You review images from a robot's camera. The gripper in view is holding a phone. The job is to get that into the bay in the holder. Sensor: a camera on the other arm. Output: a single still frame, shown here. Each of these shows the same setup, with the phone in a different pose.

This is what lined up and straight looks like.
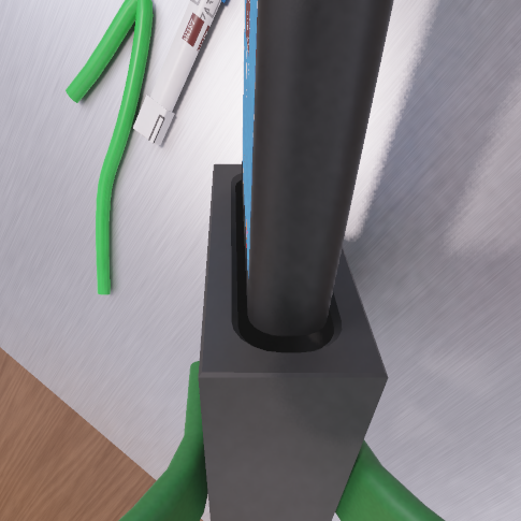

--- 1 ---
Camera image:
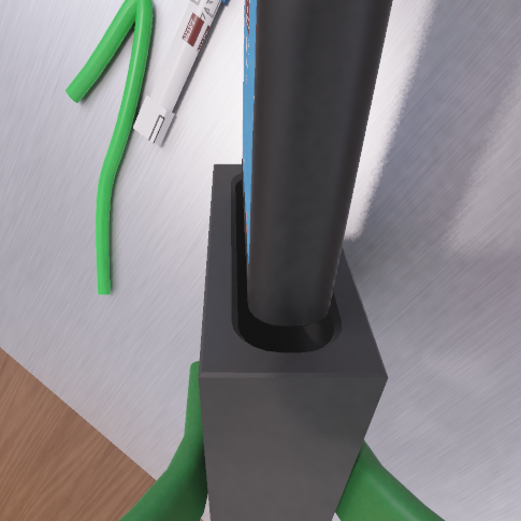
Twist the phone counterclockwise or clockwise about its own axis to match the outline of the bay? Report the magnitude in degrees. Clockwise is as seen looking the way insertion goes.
0°

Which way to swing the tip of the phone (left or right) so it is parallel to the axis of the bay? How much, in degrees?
0°

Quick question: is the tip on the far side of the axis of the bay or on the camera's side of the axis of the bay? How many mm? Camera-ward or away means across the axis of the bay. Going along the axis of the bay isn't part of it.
0 mm

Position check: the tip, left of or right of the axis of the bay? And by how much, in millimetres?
0 mm
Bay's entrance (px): (274, 237)

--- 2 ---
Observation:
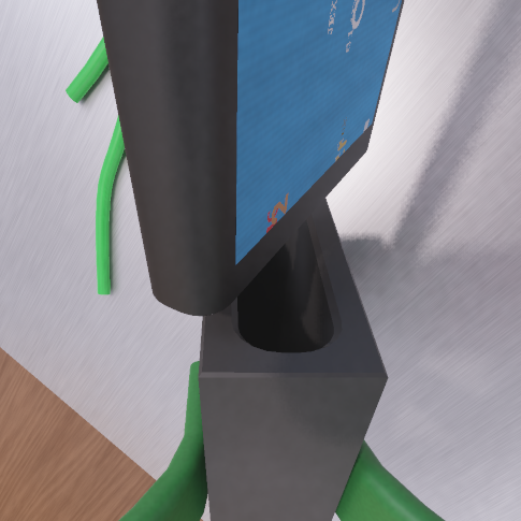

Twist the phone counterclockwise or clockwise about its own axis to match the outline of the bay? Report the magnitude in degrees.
31° counterclockwise

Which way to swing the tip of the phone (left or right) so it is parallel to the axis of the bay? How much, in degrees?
1° right

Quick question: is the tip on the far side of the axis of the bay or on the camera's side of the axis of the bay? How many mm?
4 mm to the camera's side

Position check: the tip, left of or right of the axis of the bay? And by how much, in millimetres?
0 mm
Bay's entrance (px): (274, 237)

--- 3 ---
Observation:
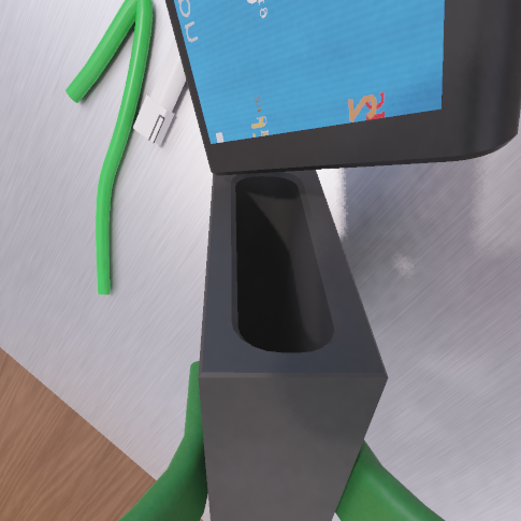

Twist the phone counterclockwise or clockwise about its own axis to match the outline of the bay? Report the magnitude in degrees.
41° clockwise

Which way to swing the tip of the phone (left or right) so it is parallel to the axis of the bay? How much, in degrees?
17° left

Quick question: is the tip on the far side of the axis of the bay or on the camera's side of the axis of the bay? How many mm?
5 mm to the far side

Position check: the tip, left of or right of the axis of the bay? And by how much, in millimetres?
6 mm right
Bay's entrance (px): (274, 237)

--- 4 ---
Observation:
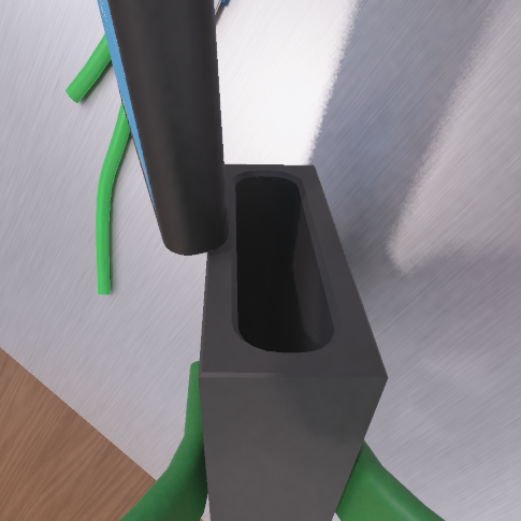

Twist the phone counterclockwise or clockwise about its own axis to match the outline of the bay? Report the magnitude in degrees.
15° clockwise

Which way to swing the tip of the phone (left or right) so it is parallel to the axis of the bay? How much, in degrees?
3° left

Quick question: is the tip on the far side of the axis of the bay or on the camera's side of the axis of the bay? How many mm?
16 mm to the far side

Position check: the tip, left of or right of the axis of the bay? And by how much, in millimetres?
17 mm left
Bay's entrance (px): (274, 237)

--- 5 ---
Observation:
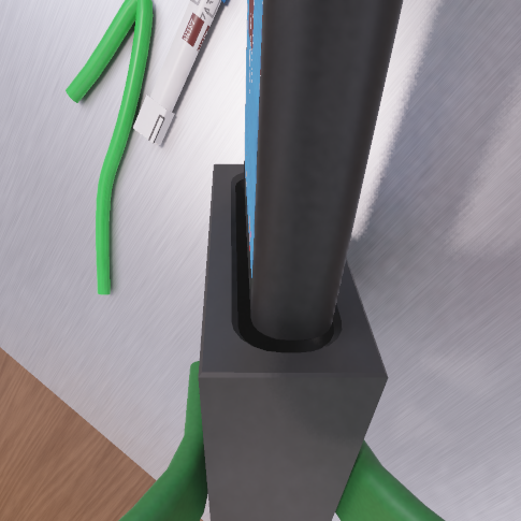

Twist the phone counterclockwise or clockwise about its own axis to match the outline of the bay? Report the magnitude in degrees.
0°

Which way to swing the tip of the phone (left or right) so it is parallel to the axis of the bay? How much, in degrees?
0°

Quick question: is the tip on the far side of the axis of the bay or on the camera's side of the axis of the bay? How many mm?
1 mm to the camera's side

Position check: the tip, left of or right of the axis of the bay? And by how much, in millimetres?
0 mm
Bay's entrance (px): (274, 237)

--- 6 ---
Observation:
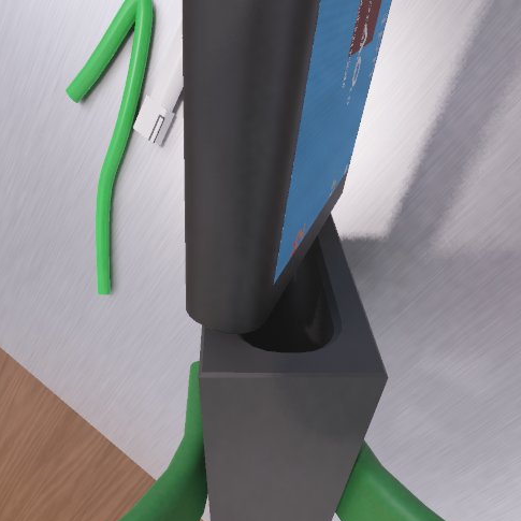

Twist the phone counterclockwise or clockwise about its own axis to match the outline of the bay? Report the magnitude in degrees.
23° counterclockwise

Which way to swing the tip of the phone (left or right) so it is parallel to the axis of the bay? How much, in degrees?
4° right

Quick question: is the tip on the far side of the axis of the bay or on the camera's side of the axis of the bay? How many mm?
3 mm to the camera's side

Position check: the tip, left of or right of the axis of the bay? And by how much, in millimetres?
1 mm right
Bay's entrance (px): (274, 237)

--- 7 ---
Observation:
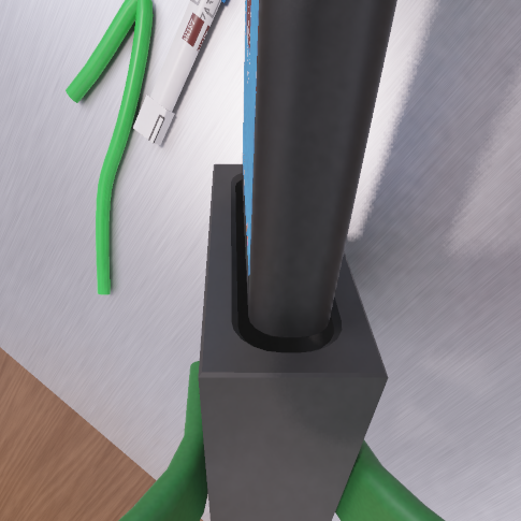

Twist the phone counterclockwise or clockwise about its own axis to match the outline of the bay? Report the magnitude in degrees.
0°

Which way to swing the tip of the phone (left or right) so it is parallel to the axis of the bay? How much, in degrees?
0°

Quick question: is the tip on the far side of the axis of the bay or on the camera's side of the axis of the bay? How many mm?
1 mm to the camera's side

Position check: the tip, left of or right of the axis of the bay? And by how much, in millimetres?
0 mm
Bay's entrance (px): (274, 237)
